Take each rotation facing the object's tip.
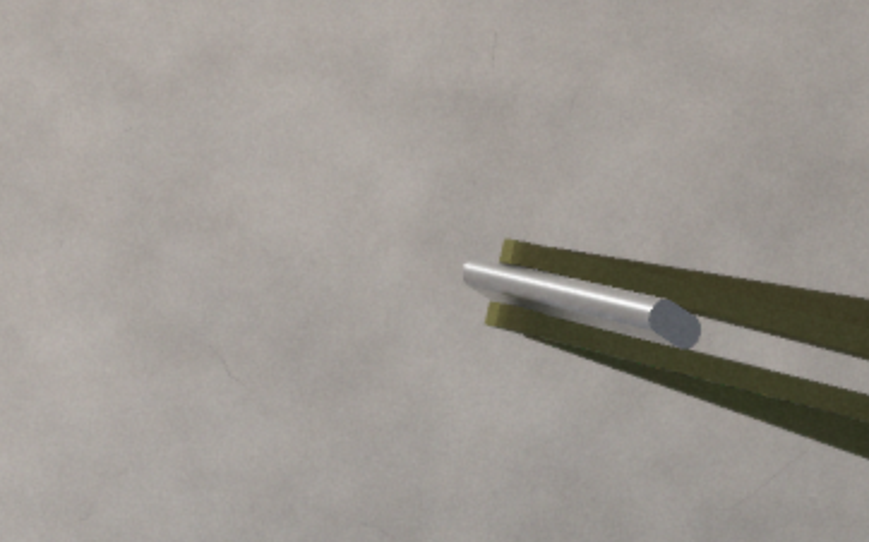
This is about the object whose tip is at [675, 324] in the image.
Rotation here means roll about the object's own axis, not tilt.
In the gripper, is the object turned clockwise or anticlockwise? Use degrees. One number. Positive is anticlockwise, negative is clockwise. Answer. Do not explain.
-15
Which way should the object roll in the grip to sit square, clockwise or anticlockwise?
Anticlockwise
